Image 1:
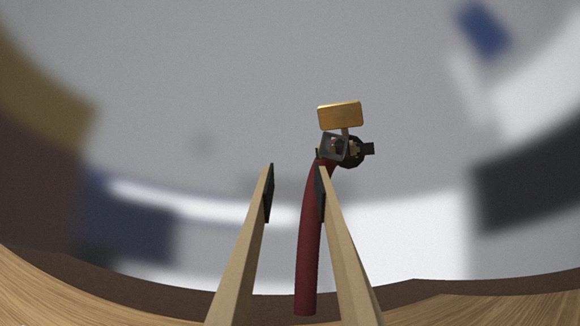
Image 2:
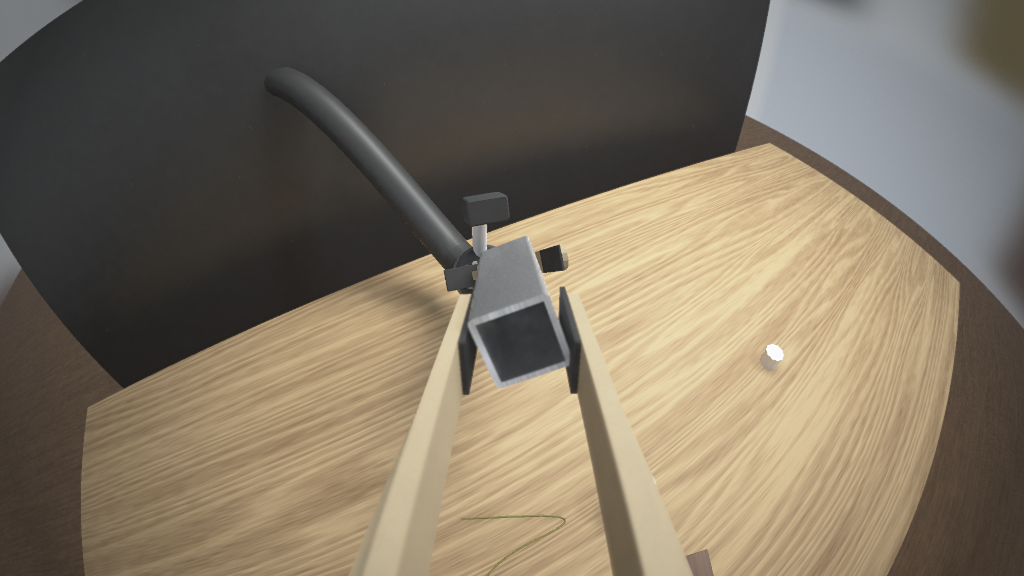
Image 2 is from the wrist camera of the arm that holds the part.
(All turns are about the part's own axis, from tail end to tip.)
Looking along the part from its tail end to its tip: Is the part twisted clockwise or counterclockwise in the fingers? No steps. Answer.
counterclockwise
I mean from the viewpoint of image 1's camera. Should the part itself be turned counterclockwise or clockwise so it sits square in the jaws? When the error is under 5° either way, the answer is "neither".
counterclockwise
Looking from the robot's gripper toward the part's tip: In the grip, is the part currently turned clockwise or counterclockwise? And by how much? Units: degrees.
counterclockwise, 20°
